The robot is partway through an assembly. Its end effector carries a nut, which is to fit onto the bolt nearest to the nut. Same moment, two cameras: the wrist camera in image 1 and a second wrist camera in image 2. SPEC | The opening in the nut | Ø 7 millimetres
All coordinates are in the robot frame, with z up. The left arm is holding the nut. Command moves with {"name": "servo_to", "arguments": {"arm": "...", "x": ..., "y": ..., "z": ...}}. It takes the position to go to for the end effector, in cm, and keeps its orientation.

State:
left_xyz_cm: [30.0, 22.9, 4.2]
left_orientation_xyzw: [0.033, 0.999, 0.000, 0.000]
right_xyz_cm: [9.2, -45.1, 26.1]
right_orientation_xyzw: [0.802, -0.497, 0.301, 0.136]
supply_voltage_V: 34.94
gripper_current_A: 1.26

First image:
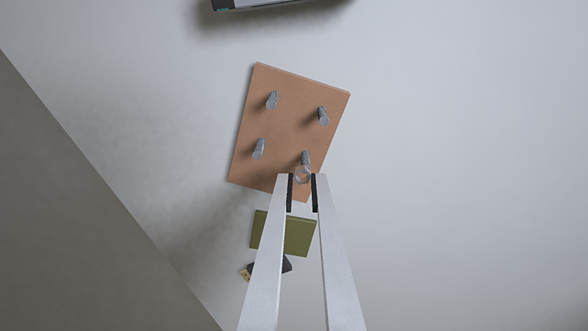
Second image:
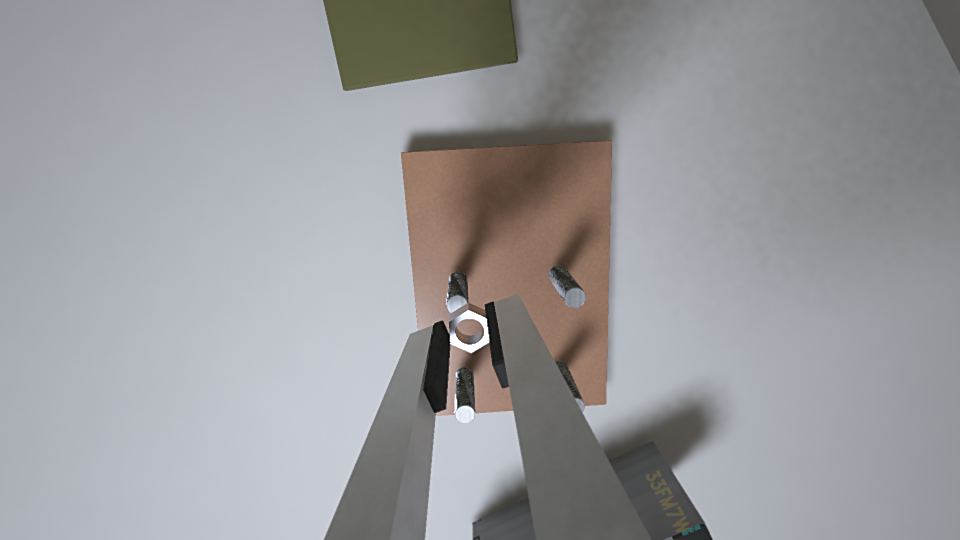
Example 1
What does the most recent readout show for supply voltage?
34.94 V
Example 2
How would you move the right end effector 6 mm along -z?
{"name": "servo_to", "arguments": {"arm": "right", "x": 9.2, "y": -45.1, "z": 25.5}}
